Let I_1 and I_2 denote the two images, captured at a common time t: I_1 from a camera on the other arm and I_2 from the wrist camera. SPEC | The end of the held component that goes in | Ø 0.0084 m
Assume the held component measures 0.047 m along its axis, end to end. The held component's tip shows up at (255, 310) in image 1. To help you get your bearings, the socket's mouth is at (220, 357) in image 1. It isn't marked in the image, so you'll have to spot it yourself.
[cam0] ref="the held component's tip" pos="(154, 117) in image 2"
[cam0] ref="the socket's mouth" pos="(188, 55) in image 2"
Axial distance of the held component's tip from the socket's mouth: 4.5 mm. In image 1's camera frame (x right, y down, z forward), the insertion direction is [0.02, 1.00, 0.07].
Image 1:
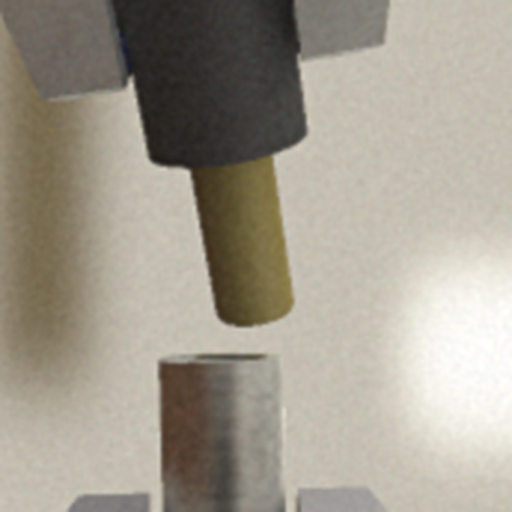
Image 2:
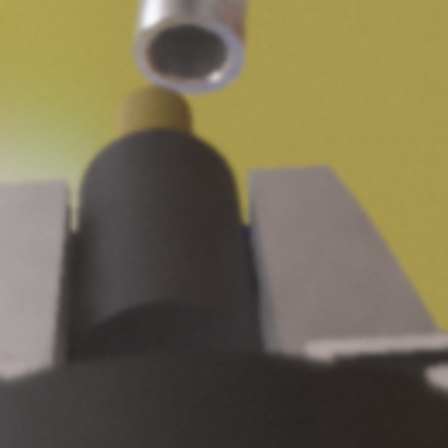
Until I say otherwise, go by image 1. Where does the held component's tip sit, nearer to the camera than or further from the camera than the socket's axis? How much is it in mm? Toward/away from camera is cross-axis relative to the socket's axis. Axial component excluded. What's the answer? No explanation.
5 mm further
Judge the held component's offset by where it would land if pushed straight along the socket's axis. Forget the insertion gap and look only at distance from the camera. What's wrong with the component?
Too far from the camera.
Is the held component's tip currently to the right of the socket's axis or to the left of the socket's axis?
Right
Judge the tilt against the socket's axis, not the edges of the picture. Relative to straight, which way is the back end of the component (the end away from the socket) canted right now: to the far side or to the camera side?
Camera side
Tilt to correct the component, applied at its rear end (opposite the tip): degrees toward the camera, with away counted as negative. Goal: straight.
-21°
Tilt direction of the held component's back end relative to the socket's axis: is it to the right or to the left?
Left
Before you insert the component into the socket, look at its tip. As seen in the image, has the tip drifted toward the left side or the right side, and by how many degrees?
The right side, 8 degrees
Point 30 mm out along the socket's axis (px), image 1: (212, 55)
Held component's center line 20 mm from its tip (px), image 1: (224, 125)
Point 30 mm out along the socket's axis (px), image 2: (164, 281)
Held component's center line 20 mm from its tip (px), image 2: (159, 209)
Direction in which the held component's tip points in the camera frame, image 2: [-0.05, -0.36, 0.93]
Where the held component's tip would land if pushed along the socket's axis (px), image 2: (158, 88)
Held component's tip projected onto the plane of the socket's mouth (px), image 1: (256, 352)
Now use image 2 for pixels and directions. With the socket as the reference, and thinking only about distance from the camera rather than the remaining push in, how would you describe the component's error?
Further from the camera than the target
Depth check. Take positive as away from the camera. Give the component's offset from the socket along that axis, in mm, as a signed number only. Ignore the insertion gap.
+6
